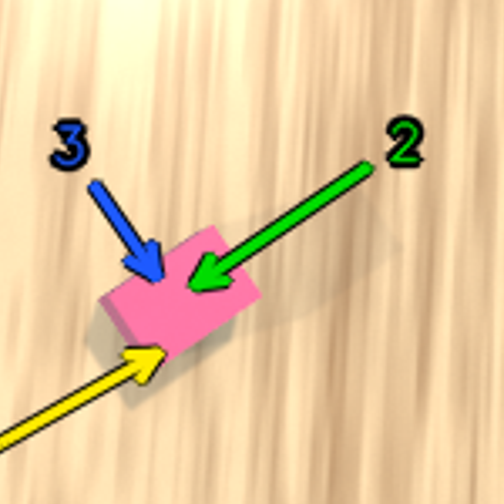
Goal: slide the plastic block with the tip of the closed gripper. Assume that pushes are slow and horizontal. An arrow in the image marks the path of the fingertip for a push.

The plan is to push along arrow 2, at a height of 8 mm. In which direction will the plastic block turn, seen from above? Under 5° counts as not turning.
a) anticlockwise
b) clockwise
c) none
c
